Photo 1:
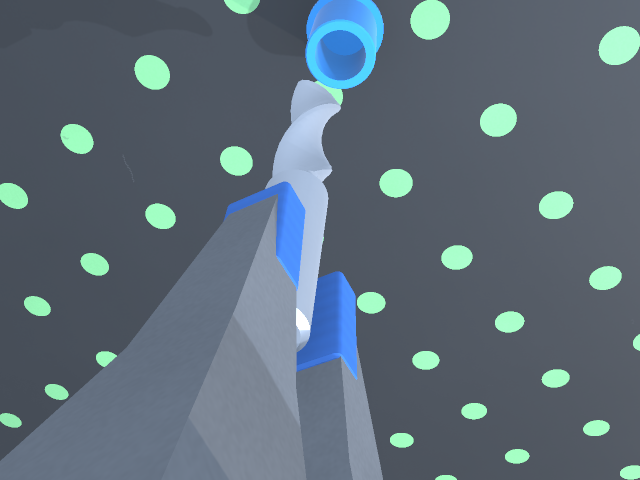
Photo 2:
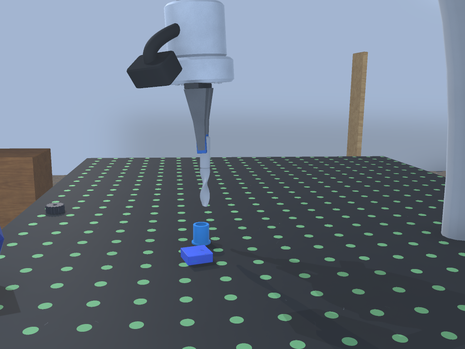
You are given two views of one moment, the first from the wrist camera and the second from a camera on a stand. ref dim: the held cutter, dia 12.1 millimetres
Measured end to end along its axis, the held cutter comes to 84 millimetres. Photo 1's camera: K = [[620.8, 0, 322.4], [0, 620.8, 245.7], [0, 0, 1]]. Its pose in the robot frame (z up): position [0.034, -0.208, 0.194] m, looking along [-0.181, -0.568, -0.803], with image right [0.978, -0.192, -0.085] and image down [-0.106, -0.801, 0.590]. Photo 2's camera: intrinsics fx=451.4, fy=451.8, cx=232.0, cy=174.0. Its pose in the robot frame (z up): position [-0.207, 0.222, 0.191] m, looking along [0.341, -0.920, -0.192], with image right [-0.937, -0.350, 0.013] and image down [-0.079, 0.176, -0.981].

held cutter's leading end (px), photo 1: [318, 96]
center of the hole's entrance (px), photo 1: [340, 55]
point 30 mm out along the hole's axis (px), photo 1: [332, 98]
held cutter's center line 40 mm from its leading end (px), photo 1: [300, 177]
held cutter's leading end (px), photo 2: [204, 205]
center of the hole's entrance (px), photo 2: [201, 224]
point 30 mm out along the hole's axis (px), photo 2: [201, 200]
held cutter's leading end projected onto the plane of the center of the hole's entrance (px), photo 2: [204, 224]
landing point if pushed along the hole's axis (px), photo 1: [325, 62]

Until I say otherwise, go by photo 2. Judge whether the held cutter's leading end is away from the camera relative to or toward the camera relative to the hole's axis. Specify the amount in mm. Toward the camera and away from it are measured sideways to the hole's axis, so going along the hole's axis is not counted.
toward, 0.7 mm

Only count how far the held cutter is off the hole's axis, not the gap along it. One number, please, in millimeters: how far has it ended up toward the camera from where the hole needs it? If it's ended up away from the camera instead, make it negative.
+0.7 mm

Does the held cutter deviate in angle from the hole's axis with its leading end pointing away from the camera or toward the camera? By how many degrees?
toward, 1°

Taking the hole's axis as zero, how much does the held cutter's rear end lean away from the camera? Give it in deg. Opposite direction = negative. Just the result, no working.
1

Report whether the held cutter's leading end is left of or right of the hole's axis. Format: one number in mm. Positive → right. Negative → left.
4.5

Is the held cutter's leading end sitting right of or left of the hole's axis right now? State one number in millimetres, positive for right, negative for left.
4.5

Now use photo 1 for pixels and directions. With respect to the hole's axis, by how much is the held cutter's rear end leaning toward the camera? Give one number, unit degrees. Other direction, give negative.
0

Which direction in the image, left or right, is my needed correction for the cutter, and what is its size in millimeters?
Right, 3.6 mm

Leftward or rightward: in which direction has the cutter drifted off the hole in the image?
Leftward
